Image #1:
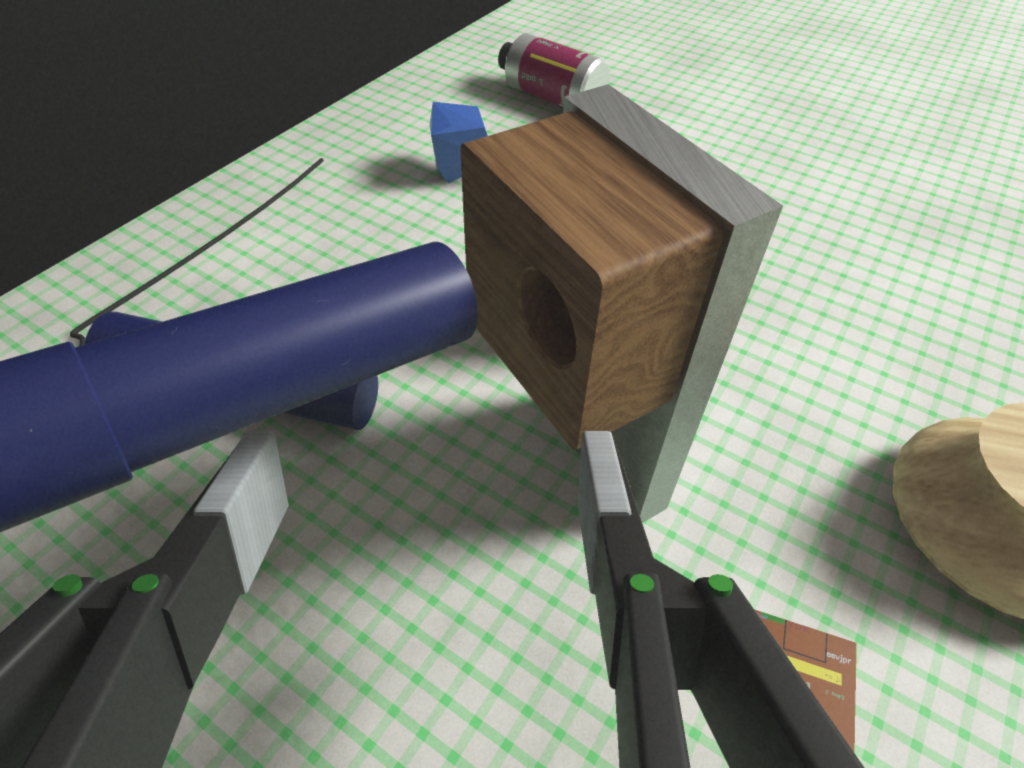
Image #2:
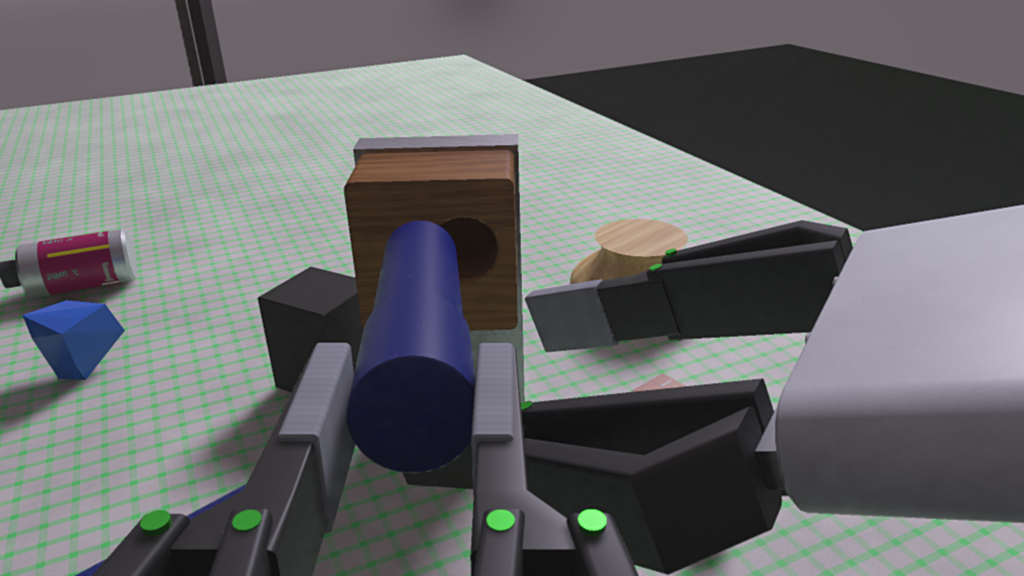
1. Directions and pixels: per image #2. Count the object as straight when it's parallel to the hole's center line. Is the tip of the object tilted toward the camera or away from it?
away
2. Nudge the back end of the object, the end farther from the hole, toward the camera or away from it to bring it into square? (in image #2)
Away from it
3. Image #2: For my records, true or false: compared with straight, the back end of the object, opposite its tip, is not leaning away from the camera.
True
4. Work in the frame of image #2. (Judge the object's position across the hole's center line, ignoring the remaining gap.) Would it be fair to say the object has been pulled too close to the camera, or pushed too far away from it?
pulled
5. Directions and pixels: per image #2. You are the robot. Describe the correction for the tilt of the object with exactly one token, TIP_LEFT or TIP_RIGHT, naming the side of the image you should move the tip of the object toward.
TIP_RIGHT
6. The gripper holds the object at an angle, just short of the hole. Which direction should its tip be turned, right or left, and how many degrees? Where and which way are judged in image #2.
Right, 4 degrees
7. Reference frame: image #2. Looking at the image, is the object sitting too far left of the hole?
Yes
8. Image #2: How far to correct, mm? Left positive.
-16 mm
